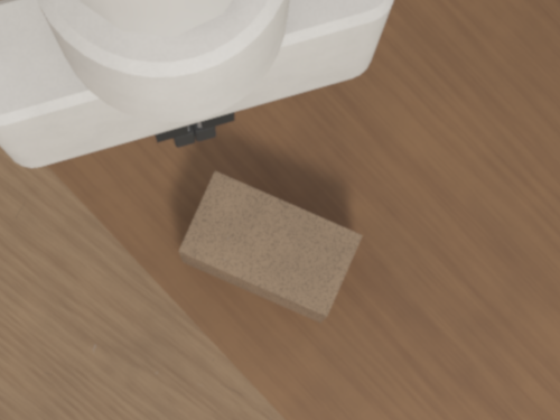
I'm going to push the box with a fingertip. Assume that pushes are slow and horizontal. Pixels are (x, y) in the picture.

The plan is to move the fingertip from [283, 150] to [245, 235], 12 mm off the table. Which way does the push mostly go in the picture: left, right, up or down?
down

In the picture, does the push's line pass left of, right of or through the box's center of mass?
Left of it

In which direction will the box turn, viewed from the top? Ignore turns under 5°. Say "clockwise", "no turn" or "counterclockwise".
counterclockwise
